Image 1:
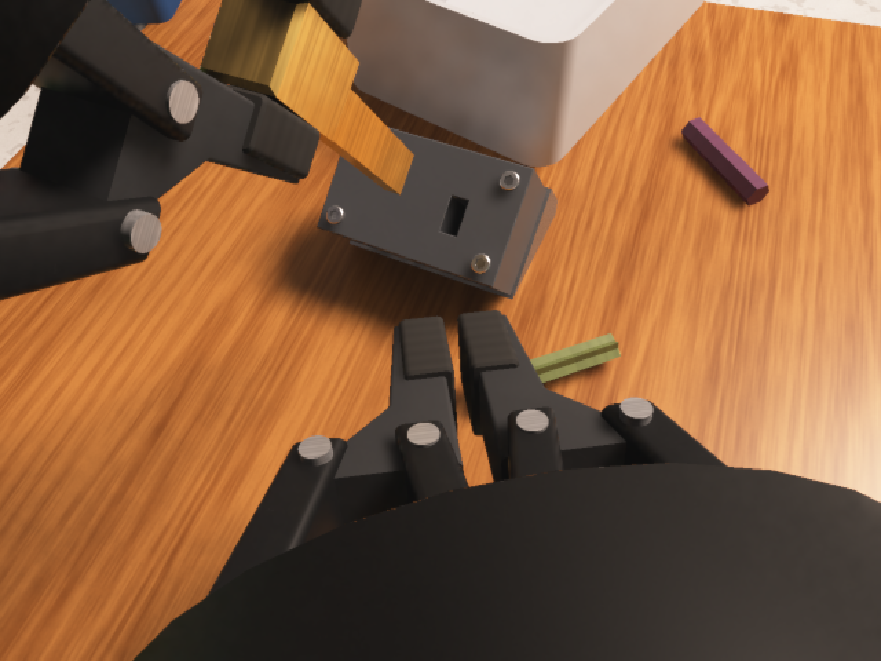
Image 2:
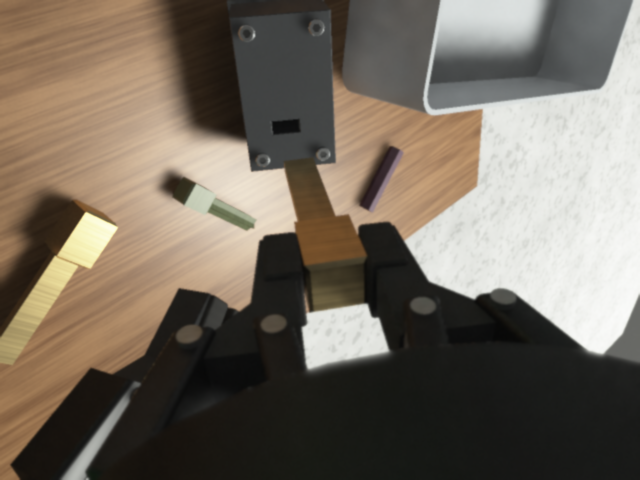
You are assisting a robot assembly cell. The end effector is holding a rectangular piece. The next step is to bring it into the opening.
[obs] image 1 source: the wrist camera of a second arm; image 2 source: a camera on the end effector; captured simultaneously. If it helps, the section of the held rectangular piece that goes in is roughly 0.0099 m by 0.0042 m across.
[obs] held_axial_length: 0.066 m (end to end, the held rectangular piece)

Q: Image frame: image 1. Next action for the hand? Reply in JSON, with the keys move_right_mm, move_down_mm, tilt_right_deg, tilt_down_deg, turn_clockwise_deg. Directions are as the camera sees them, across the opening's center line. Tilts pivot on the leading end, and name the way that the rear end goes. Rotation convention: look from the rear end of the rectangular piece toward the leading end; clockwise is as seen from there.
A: {"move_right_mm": 2.0, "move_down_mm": 2.5, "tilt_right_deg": -1, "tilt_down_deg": 2, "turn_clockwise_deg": 0}

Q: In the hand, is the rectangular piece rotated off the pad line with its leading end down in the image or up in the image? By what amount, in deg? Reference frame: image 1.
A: down, 3 degrees
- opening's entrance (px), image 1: (453, 216)
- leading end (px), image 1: (399, 172)
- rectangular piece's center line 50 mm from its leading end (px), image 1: (300, 83)
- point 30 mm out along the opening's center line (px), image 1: (423, 193)
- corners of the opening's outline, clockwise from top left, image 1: (451, 195), (468, 200), (455, 236), (439, 231)
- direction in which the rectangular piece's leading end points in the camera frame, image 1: [0.26, 0.06, 0.96]
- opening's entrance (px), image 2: (285, 126)
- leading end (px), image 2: (298, 164)
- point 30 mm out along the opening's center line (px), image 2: (291, 157)
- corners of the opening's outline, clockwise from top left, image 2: (271, 121), (299, 118), (300, 132), (272, 134)
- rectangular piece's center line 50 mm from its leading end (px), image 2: (325, 249)
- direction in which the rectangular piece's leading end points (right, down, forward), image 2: [-0.17, -0.54, 0.82]
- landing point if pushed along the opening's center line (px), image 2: (289, 119)
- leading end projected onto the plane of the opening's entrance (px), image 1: (447, 208)
